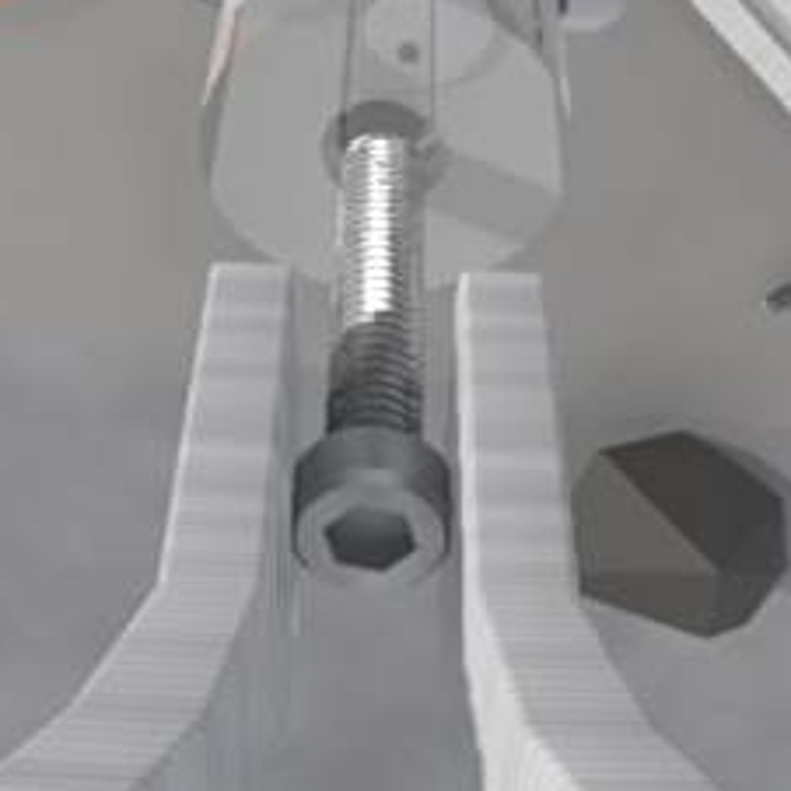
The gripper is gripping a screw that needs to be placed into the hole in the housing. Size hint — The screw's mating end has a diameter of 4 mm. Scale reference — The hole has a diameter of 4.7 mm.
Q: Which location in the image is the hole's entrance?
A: (385, 152)

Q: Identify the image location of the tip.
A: (382, 164)

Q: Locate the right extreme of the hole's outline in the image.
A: (433, 154)

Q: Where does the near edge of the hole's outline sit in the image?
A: (387, 113)

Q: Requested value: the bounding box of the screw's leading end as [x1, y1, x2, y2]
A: [343, 130, 422, 198]

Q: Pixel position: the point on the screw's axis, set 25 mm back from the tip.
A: (370, 519)

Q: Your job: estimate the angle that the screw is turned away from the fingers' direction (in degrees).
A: 0°

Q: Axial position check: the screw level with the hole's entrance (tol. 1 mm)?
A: yes

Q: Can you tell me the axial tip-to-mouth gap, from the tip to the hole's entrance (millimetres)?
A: 1 mm

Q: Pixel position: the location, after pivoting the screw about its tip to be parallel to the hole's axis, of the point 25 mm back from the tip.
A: (364, 567)

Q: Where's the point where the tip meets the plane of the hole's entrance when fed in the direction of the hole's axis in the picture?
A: (383, 155)

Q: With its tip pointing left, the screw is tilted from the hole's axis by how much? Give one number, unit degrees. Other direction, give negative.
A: 0

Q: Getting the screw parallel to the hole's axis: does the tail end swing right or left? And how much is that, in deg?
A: 0°

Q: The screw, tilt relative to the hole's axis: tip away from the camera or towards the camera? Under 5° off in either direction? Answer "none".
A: away
